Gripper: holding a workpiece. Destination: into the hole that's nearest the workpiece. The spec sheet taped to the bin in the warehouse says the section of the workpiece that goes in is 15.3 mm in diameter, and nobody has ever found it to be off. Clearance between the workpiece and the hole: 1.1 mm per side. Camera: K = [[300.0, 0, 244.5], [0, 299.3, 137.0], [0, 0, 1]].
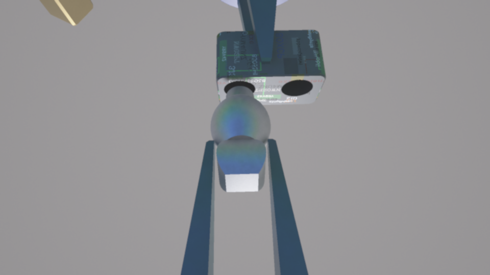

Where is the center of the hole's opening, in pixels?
x=239, y=89
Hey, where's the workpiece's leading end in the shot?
x=239, y=97
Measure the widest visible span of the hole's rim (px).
31 px
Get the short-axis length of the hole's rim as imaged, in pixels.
17 px
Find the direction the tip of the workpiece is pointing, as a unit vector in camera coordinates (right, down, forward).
[-0.03, -0.69, 0.73]
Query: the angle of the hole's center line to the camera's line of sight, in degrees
58°
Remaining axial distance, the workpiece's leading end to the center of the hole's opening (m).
0.0061 m
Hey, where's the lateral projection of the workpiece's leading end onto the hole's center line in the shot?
x=239, y=99
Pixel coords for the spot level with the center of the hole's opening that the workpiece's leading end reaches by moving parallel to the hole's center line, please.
x=239, y=87
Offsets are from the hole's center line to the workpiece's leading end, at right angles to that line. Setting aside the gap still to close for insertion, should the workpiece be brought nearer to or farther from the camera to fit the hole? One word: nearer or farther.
farther
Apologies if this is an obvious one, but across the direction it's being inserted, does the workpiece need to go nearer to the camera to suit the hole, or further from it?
further
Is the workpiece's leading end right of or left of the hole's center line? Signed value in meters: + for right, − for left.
+0.0001
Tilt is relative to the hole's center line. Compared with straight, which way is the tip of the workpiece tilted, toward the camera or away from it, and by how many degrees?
Away from the camera, 24°
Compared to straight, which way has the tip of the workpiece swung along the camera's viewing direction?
Away from the camera
